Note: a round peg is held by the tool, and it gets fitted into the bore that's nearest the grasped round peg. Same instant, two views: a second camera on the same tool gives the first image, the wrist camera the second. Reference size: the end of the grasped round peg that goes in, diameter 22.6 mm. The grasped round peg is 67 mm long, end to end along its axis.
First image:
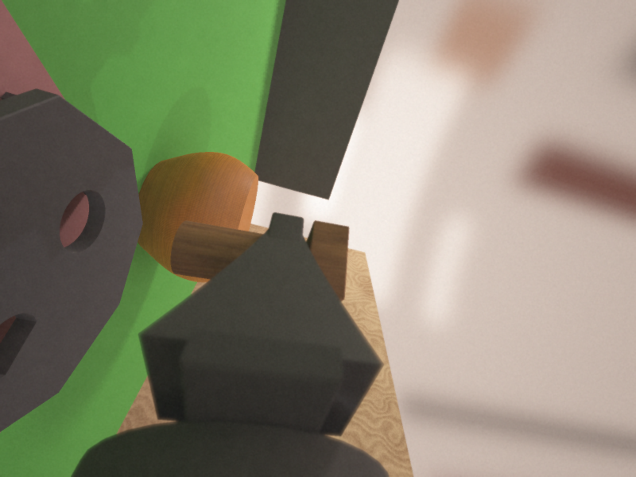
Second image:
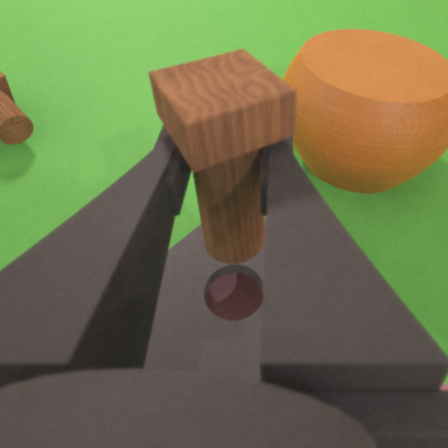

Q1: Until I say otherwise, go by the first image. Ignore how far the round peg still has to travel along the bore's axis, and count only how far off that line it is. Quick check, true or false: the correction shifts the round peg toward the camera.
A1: False
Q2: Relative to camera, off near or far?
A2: Near
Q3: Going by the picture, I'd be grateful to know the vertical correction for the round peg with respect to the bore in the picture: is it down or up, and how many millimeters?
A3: Up, 1.3 mm
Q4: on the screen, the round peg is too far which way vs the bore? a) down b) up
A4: a
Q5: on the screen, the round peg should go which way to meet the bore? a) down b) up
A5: b
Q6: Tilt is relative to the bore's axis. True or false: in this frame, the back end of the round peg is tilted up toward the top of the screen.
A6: True
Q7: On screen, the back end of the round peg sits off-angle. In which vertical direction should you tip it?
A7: Down
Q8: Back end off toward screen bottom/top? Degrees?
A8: Toward screen top, 4°
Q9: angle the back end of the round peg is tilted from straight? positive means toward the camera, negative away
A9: +2°
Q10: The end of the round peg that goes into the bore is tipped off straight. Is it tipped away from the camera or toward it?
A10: away
